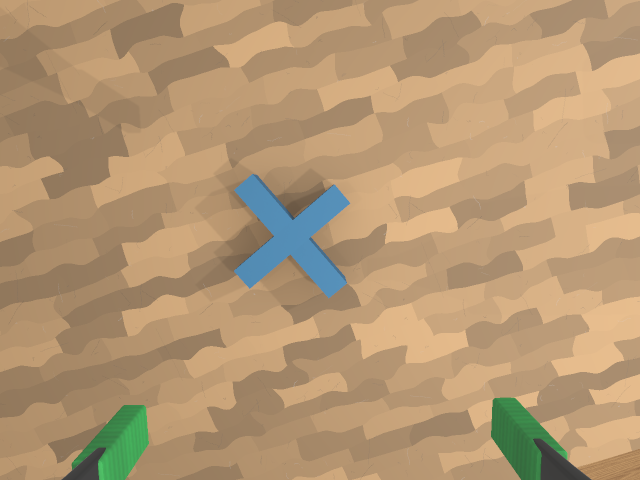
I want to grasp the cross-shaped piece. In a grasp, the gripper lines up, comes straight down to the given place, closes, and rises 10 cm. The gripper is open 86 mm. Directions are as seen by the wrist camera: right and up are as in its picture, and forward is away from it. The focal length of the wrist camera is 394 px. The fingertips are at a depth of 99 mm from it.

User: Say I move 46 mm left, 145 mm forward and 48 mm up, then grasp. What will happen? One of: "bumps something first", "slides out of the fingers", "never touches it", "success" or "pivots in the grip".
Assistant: bumps something first

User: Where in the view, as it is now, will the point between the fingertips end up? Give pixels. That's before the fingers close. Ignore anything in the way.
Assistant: (245, 235)

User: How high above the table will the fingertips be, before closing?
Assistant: 9 mm
